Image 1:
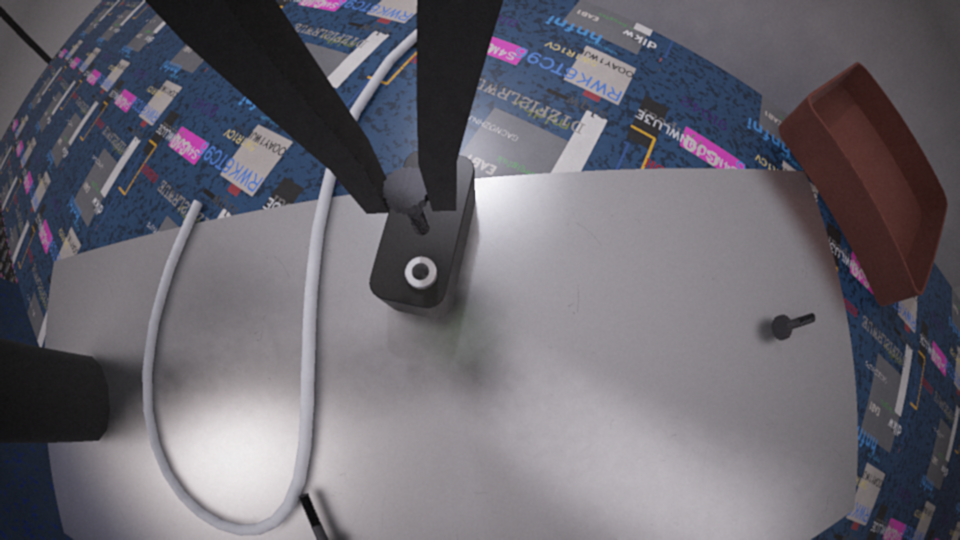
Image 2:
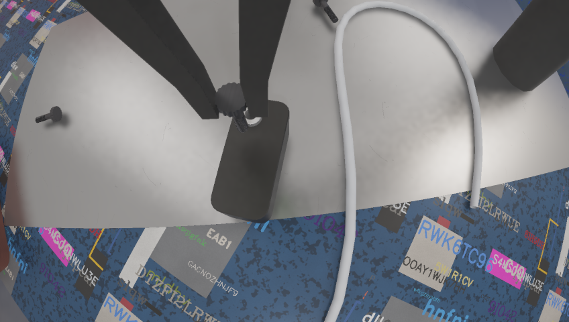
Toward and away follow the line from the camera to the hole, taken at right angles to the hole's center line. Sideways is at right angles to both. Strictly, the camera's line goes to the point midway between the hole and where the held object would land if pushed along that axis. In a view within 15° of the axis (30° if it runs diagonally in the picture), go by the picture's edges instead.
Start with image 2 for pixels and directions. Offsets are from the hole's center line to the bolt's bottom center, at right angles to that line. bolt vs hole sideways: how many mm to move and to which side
6 mm, right

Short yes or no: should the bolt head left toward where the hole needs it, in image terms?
No

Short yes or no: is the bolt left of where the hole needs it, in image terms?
Yes

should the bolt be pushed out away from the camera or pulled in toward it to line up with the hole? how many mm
pushed out away from the camera, 12 mm

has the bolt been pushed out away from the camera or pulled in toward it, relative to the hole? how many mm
pulled in toward the camera, 12 mm
